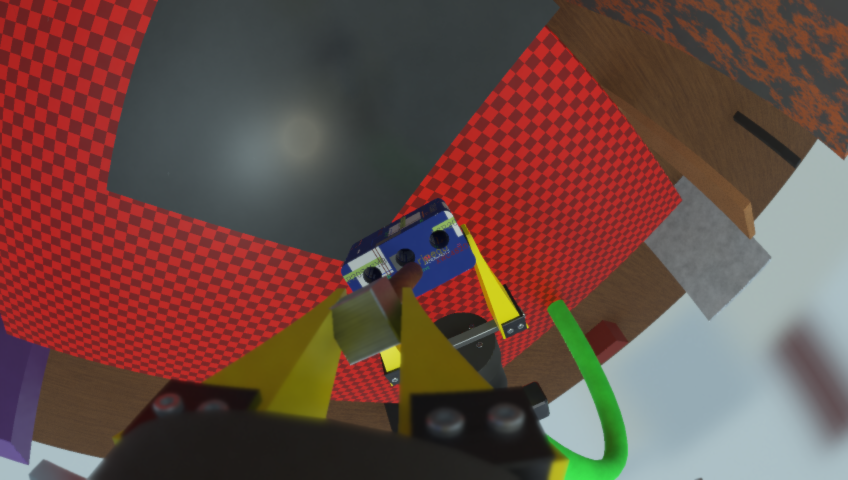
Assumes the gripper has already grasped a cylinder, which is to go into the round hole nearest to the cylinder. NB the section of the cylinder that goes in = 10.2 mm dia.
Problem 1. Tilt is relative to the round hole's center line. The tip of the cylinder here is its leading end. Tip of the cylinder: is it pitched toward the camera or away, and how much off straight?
Away, 9°

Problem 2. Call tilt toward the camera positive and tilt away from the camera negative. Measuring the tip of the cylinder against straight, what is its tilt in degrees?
-9°

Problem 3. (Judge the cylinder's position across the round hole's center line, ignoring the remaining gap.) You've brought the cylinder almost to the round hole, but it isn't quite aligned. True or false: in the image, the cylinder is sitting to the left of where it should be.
False

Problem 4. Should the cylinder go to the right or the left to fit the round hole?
It should go to the left.

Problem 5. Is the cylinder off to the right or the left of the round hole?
It's off to the right.

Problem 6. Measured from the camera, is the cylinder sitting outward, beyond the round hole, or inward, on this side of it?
Outward

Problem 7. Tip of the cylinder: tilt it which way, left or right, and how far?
11° to the left
